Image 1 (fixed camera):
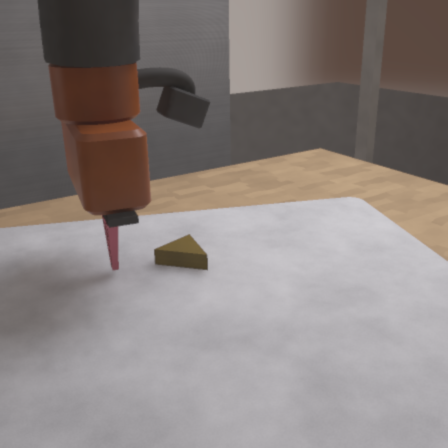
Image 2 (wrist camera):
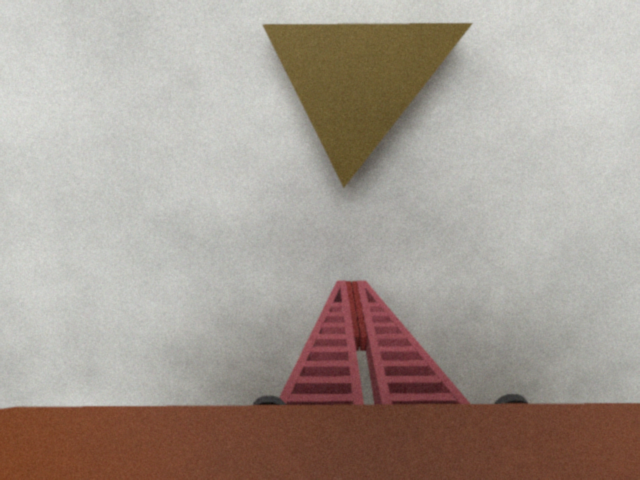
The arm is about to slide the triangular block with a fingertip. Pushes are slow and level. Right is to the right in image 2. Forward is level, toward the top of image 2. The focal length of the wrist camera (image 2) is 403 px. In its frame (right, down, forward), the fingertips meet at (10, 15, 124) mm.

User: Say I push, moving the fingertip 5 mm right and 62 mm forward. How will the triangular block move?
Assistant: It slides along with almost no turn.
